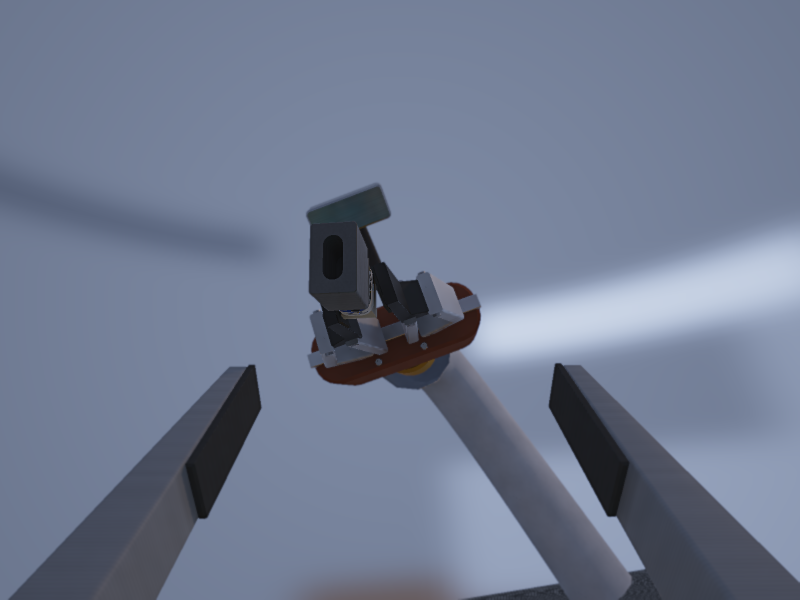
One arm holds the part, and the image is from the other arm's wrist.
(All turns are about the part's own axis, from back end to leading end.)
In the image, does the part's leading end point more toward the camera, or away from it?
toward
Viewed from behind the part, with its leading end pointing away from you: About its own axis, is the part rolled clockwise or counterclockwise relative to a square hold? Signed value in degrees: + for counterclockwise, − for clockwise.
17
